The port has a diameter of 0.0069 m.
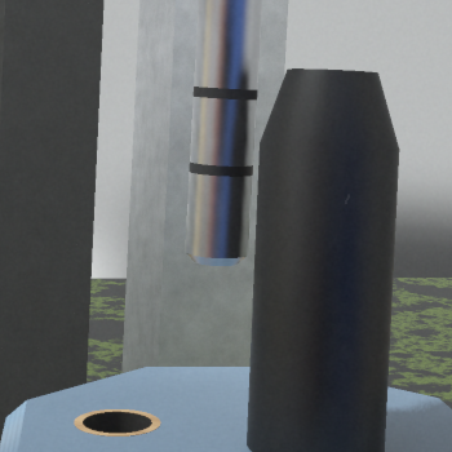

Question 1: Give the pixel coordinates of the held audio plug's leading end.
[216, 262]
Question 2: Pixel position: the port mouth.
[117, 422]
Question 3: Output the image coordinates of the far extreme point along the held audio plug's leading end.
[215, 258]
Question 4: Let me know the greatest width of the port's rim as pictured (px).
70 px
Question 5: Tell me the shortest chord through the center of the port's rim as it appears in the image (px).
22 px
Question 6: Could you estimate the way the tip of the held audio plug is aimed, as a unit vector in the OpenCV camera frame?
[-0.06, 1.00, 0.06]
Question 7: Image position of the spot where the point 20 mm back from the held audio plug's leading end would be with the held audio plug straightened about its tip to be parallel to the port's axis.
[224, 62]
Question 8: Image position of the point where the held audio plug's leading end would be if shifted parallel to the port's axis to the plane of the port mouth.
[209, 419]
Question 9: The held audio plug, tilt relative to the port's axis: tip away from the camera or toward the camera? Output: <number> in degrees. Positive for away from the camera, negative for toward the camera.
+1
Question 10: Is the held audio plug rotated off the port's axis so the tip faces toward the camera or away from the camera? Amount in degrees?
away, 1 degree
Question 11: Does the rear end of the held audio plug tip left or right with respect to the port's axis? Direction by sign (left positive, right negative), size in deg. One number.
-1
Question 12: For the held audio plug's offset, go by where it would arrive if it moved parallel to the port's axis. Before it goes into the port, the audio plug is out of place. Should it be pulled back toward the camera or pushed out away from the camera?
Pulled back
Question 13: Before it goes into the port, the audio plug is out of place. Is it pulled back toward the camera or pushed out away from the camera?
Pushed out
